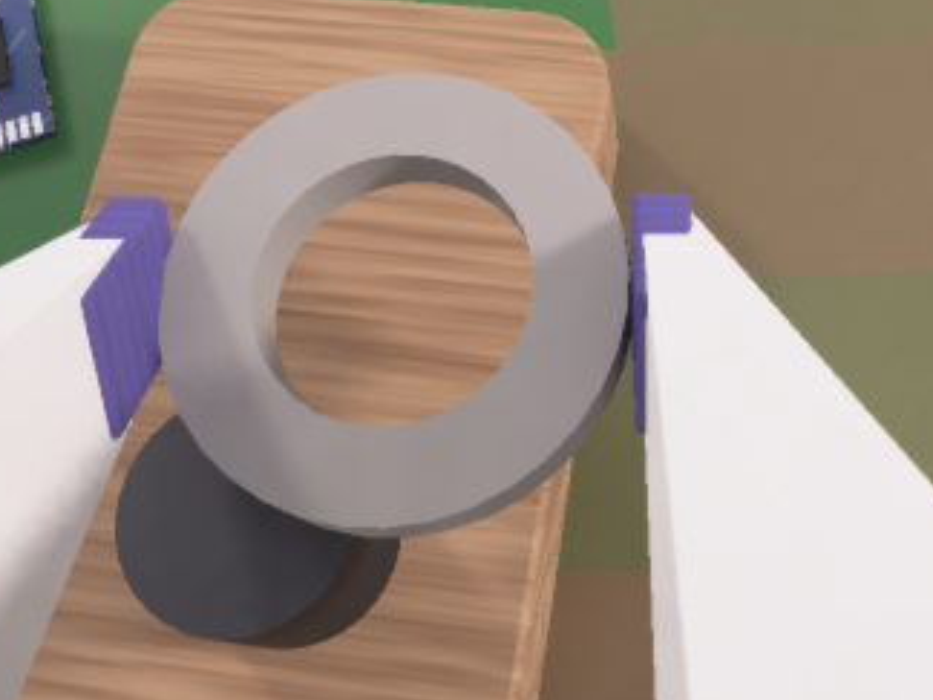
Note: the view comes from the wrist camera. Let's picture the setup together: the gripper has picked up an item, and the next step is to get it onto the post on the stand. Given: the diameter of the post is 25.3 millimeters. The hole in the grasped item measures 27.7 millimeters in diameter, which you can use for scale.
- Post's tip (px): (236, 510)
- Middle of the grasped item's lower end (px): (408, 307)
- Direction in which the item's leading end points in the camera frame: [0.08, 0.35, 0.93]
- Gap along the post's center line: 6.5 mm
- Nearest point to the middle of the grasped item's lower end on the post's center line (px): (213, 500)
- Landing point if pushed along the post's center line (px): (422, 325)
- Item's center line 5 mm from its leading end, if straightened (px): (397, 292)
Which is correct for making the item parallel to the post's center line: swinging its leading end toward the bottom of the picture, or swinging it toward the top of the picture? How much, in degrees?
0°
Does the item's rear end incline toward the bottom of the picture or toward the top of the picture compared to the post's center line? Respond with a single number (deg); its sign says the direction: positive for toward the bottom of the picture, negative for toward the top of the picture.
0
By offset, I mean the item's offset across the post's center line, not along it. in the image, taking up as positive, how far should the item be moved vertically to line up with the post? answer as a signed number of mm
-19.3 mm
